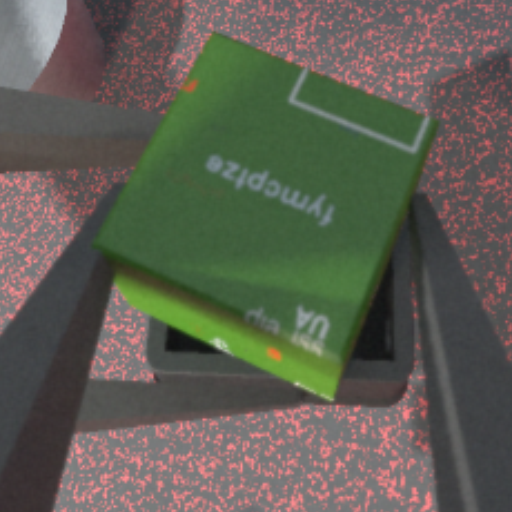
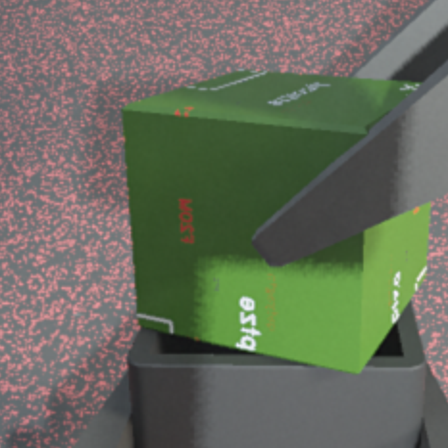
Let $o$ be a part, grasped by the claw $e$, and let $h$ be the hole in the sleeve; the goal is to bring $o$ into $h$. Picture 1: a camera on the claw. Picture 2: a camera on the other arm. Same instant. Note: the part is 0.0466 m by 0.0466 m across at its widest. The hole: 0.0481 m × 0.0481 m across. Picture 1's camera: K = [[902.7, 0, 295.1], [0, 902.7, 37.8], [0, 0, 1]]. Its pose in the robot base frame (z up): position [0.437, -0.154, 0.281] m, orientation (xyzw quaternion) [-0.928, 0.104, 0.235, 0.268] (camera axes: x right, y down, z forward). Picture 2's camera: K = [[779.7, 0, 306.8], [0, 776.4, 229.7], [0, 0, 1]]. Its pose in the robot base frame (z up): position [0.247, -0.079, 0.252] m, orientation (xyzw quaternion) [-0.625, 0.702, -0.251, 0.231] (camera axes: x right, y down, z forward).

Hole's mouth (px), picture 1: (284, 243)
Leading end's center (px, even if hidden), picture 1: (275, 252)
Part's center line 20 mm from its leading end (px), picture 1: (274, 224)
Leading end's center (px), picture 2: (291, 303)
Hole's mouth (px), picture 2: (282, 300)
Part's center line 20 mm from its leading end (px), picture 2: (292, 216)
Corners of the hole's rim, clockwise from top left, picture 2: (188, 257), (384, 259), (404, 357), (149, 353)
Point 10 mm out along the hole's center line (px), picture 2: (281, 258)
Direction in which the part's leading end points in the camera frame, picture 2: [-0.01, 0.94, 0.35]
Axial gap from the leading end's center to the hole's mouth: 0 mm
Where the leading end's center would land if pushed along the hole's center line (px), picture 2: (291, 304)
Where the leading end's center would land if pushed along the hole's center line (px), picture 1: (275, 252)

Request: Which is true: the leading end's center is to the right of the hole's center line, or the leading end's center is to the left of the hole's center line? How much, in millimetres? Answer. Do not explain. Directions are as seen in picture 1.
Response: Left, 2 mm

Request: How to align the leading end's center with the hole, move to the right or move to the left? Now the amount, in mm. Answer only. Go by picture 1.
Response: Right, 2 mm

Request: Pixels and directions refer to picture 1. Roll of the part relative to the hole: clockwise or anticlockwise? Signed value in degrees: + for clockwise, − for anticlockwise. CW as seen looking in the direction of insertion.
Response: 21.9

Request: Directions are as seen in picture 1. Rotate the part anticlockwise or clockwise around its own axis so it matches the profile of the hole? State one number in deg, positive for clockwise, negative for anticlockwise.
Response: -21.9

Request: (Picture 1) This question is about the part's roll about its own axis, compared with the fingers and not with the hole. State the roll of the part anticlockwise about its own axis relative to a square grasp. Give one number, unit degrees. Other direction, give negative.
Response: -21.9

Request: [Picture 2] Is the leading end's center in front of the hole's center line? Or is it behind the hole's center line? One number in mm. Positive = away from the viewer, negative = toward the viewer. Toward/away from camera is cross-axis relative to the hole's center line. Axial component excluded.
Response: -2

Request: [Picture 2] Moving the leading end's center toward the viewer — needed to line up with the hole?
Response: No
